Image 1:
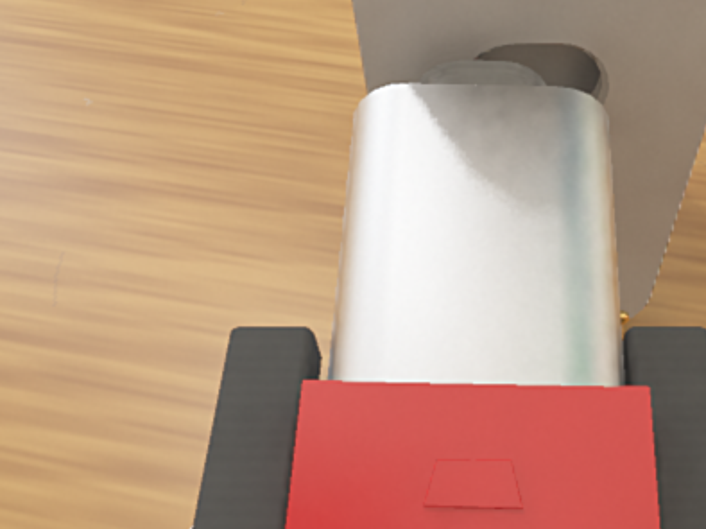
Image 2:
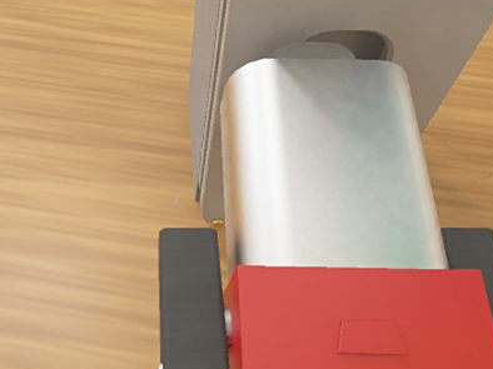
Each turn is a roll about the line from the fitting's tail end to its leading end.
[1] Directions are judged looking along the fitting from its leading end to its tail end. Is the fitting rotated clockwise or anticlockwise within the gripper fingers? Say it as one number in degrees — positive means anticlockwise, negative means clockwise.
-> 0
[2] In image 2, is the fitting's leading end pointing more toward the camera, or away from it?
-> Away
